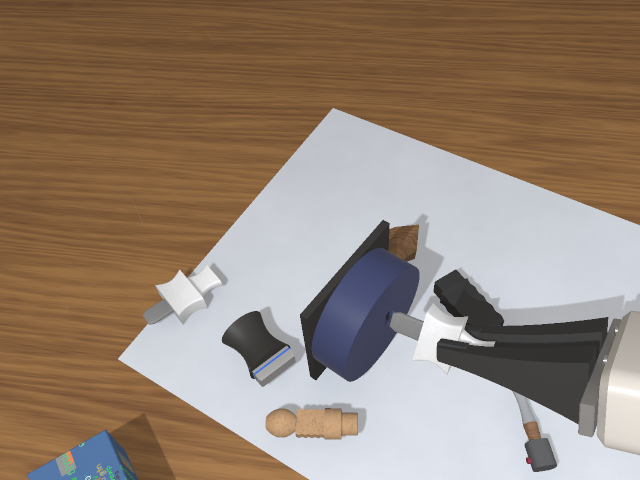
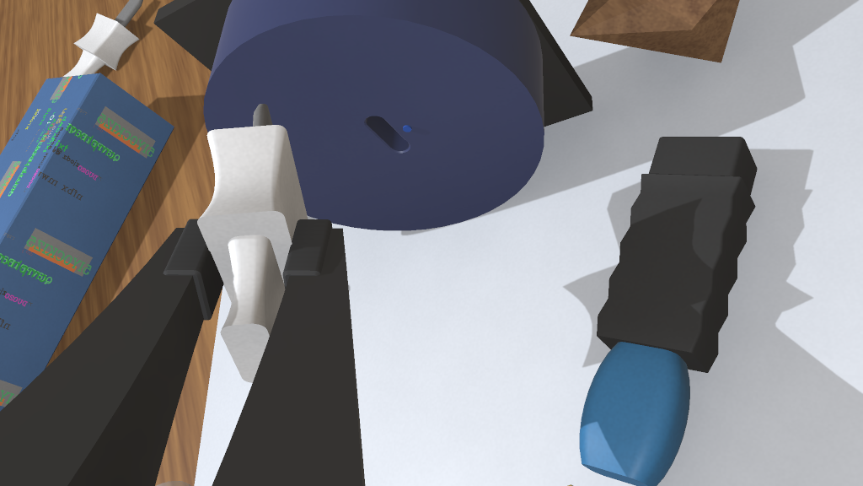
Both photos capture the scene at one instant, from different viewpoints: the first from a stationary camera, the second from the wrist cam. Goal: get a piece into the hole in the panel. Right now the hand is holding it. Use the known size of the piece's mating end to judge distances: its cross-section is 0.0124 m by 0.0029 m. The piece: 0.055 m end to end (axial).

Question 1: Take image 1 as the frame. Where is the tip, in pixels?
[391, 319]
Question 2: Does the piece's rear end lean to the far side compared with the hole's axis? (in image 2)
no
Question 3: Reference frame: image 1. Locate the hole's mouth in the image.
[387, 318]
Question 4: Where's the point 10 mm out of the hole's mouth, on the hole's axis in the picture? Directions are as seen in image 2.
[384, 170]
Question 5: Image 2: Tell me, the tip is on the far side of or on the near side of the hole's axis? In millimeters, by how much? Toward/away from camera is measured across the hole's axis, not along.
near side, 10 mm
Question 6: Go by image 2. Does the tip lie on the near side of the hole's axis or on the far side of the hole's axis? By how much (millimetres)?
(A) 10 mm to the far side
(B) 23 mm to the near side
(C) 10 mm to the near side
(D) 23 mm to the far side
C
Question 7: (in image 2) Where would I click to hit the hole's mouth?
[387, 135]
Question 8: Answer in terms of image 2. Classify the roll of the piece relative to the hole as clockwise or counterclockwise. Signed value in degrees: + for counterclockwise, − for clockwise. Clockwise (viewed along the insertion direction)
-31
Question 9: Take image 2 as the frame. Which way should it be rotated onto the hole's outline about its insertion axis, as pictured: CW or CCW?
CCW
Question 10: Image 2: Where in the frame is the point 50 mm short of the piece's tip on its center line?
[255, 327]
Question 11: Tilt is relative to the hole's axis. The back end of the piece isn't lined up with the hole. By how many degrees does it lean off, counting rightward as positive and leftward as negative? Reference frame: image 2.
+7°
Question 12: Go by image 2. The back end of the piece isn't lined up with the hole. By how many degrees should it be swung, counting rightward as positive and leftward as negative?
-7°
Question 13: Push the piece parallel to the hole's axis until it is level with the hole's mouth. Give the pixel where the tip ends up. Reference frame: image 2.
[273, 84]
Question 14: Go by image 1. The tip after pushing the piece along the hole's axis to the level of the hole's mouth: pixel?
[377, 310]
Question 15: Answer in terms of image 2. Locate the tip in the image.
[266, 119]
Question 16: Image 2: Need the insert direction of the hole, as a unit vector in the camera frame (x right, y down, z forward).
[0.06, -0.86, 0.51]
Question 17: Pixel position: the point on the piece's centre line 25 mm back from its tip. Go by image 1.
[434, 336]
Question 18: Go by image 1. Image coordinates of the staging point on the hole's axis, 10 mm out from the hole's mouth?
[401, 327]
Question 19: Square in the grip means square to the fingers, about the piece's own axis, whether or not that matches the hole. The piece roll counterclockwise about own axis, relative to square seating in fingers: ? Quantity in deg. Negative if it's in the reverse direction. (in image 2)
0
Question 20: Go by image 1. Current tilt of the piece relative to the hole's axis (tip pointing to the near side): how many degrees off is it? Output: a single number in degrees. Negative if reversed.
4
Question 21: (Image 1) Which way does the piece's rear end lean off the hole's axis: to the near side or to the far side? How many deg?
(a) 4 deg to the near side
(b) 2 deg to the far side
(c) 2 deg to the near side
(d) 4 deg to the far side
d
